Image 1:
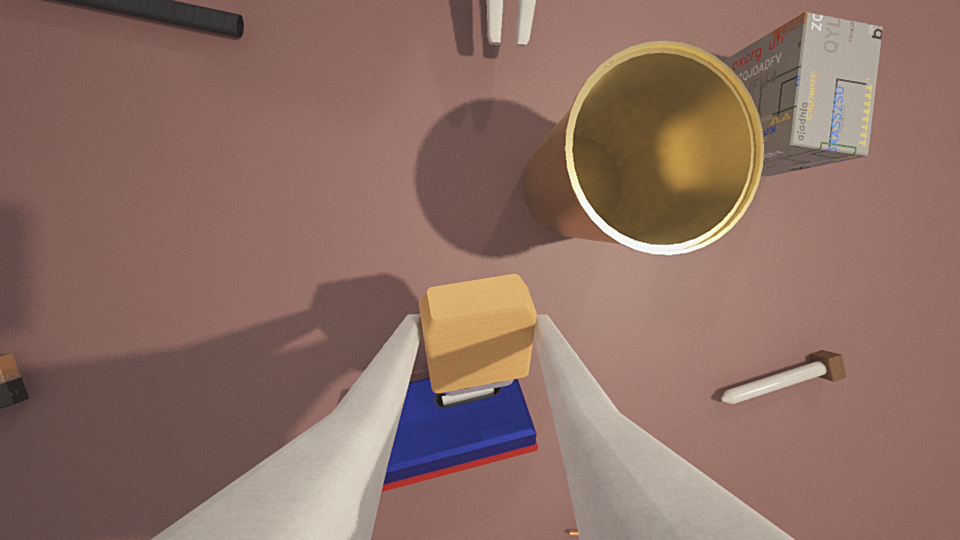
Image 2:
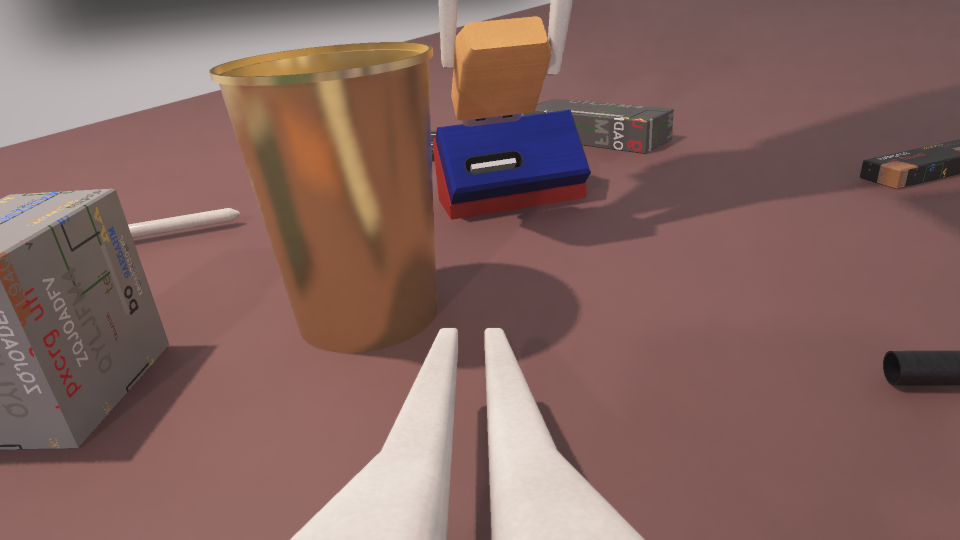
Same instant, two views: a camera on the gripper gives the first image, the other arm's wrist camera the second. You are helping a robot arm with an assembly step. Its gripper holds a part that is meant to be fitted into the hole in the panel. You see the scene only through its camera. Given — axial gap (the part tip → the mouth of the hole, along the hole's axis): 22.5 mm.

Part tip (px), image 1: (477, 381)
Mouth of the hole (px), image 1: (467, 392)
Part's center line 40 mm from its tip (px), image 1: (477, 312)
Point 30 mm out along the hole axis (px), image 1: (462, 349)
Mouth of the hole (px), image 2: (494, 162)
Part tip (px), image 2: (490, 116)
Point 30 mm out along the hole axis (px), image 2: (506, 124)
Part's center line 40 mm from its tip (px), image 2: (503, 48)
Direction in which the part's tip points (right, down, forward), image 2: [-0.08, 0.35, 0.93]
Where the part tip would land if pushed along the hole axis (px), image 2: (483, 145)
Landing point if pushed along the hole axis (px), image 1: (480, 411)
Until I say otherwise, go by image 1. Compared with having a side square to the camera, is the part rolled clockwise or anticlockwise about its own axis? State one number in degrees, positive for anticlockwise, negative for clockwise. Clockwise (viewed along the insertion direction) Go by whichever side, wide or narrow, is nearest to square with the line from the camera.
11
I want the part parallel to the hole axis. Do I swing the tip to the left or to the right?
Right
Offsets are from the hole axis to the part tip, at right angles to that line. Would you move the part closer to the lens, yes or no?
No
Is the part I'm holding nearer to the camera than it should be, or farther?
It's nearer than it should be.
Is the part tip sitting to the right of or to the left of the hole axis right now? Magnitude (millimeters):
Right, 4 mm
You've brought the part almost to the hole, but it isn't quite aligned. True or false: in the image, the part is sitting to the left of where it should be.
False
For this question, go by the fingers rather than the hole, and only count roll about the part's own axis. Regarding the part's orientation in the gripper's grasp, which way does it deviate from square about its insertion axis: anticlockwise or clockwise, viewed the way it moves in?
Anticlockwise
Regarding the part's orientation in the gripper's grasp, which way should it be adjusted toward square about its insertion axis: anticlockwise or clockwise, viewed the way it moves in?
Clockwise
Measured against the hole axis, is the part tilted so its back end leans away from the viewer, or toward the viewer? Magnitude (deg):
Toward, 1°
